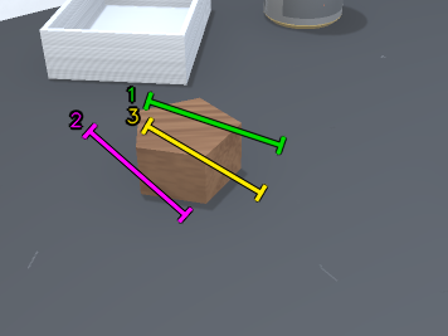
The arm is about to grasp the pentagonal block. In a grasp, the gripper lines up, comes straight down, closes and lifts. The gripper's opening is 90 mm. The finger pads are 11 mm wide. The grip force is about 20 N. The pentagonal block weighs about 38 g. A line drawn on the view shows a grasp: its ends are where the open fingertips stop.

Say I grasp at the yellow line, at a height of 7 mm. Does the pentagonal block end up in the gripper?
Yes
